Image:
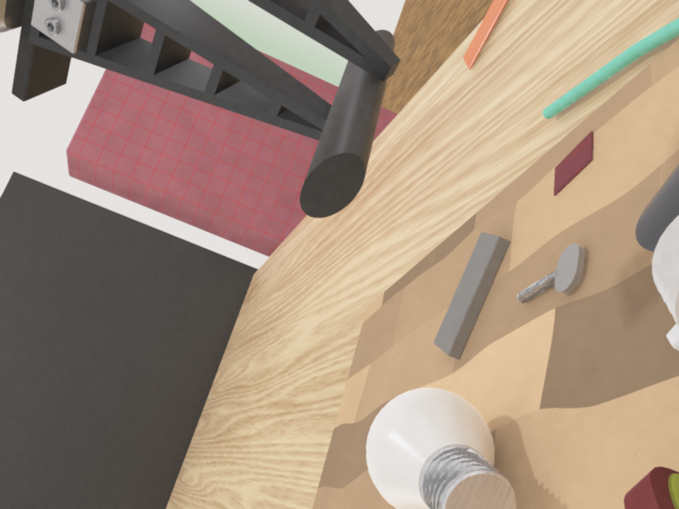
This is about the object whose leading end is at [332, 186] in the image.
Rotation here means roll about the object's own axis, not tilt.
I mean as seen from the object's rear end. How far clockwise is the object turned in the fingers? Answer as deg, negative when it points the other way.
-13
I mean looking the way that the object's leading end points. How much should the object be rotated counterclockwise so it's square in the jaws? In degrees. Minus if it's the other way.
-13
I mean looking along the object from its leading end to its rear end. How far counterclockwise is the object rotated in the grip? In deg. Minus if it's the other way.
-13
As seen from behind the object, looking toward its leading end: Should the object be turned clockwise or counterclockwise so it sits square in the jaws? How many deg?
Clockwise, 13°
